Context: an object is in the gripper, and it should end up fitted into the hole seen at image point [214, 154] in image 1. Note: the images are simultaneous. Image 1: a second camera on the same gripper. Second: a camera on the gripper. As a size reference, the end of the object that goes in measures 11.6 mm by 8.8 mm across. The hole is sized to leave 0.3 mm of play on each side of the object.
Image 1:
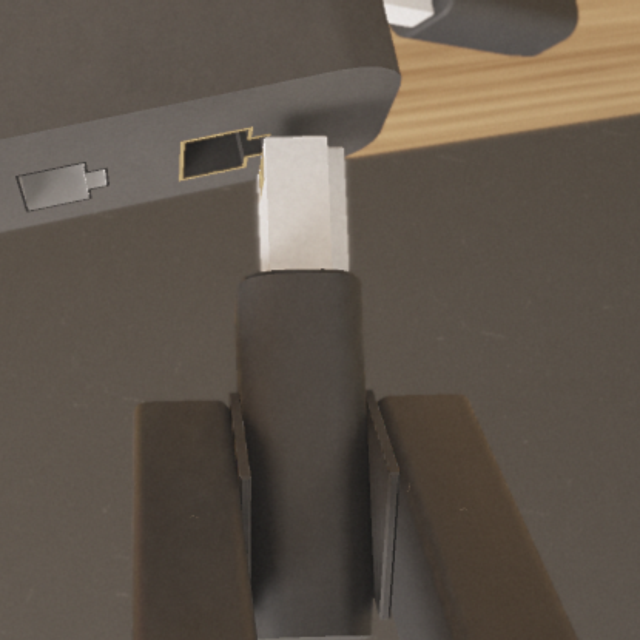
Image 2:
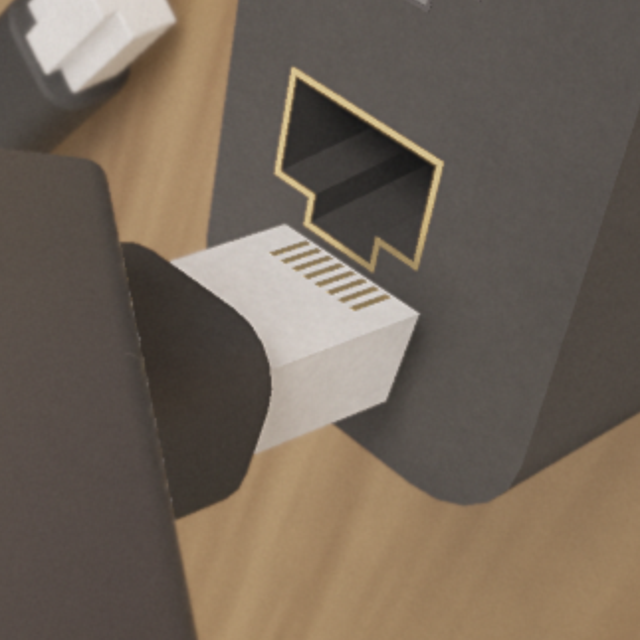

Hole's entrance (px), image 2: [354, 168]
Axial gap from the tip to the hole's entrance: 3 mm
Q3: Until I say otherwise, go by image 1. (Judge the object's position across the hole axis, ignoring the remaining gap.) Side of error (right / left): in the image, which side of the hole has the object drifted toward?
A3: Right
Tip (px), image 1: [291, 155]
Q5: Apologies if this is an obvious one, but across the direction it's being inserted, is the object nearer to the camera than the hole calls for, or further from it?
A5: nearer
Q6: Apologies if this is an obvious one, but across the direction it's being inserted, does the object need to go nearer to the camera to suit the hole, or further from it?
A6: further
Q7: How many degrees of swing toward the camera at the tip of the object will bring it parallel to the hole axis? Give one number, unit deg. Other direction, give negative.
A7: 3.4
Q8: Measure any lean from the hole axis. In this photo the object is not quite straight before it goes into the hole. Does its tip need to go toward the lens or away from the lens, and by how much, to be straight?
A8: Toward the lens, 3.4°
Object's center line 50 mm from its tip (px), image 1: [308, 608]
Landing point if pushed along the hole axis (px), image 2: [370, 294]
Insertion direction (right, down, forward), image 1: [-0.22, -0.97, 0.05]
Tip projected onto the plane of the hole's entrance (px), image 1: [285, 130]
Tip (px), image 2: [337, 311]
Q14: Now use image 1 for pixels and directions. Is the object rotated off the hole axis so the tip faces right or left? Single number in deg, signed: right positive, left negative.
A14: 10.5
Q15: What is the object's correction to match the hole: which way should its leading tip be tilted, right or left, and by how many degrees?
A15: Left, 10.5 degrees
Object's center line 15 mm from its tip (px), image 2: [173, 370]
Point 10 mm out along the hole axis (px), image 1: [234, 240]
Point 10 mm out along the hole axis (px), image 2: [236, 225]
